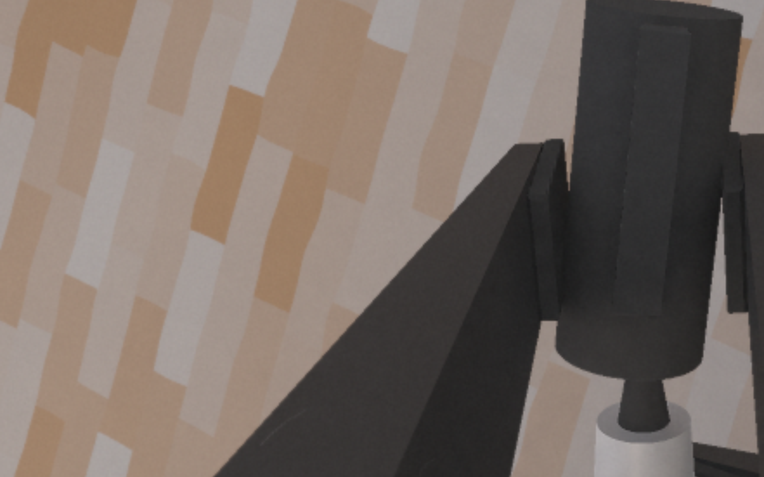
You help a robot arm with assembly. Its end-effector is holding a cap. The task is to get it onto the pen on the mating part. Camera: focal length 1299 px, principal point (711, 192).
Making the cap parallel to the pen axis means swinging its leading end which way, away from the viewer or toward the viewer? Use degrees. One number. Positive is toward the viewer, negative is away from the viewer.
-4

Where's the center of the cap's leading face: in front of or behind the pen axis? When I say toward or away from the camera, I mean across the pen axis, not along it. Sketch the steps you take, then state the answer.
Leading end at (628, 352), pen at (643, 364)
Gap along the axis ≈ 6.8 mm
Pushed straight on, it lands at (629, 402)
Its miss has a component of 37.4 px toward the viewer
Scale that way ≈ 3.45 px/mm
Offset = 37.4 / 3.45 = 10.8 mm
So: in front

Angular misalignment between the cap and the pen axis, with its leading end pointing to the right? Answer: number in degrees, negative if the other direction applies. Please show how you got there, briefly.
Leading end at (628, 352)
30 mm back along its center line: (653, 116)
If it were straight, that would be at (625, 118)
The difference has a component of 28.3 px to the right
At about 8.48 px/mm, that's 28.3 / 8.48 = 3.3 mm
Its back end leans asin(3.3 / 30) = 6° that way, so its leading end points to the left
So: -6
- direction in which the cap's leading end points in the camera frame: [-0.11, 0.97, 0.23]
